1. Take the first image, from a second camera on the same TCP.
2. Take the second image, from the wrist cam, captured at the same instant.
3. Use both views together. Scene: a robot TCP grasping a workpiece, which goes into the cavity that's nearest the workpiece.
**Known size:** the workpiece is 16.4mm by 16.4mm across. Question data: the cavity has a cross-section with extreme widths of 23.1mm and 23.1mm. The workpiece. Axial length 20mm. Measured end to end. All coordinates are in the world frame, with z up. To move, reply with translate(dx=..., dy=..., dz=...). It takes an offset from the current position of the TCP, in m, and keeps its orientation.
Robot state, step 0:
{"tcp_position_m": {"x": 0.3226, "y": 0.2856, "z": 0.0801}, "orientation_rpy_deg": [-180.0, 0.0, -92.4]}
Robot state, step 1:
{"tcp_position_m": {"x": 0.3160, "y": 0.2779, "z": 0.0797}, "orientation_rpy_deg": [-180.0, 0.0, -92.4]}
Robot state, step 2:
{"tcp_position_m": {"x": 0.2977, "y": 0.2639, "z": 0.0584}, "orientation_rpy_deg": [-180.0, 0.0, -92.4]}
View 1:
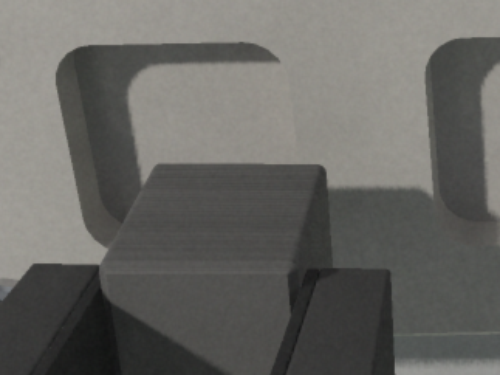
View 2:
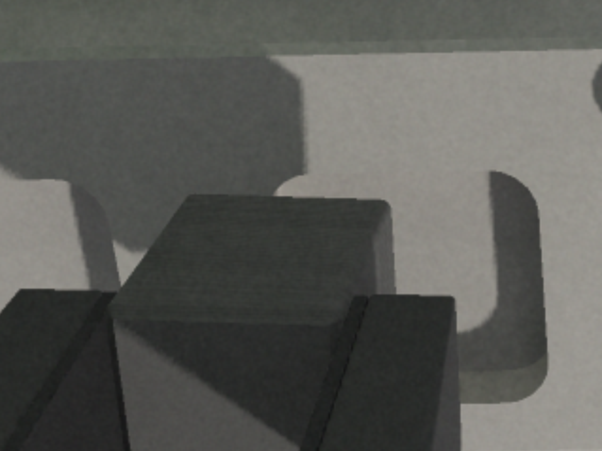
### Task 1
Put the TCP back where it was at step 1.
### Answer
translate(dx=0.0183, dy=0.0140, dz=0.0213)
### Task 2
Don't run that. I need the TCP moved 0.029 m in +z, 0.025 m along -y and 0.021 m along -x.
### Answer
translate(dx=-0.0210, dy=-0.0250, dz=0.0290)
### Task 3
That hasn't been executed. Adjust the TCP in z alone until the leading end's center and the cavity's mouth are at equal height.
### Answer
translate(dx=0.0000, dy=0.0000, dz=-0.0084)
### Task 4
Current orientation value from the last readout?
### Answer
[-180.0, 0.0, -92.4]
